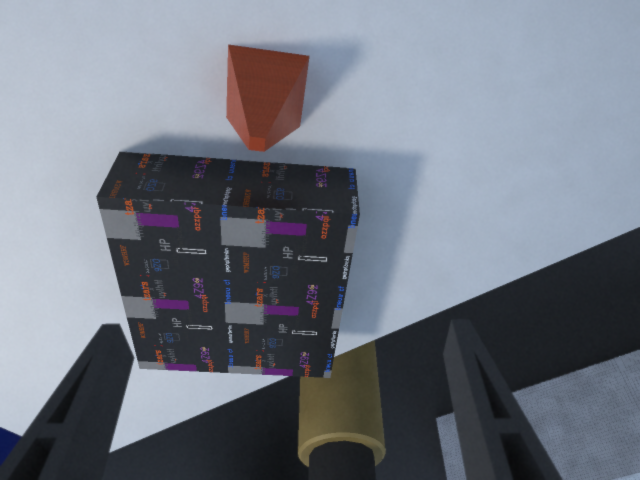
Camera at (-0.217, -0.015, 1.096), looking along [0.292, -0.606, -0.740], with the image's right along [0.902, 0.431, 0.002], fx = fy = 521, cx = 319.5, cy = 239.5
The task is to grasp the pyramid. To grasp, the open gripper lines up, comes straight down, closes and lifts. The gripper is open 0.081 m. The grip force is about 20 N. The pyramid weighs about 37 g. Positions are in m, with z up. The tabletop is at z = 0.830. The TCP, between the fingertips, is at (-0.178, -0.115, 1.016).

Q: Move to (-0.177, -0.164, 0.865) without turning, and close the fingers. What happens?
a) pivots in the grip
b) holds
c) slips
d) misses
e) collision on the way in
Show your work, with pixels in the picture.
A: Open fingertips: (188, 158) and (342, 156)
Their height above the table: 0.035 m
Way in: clear.
Between the pads: nothing. They close 0.003 m to the side of it.
Answer: d
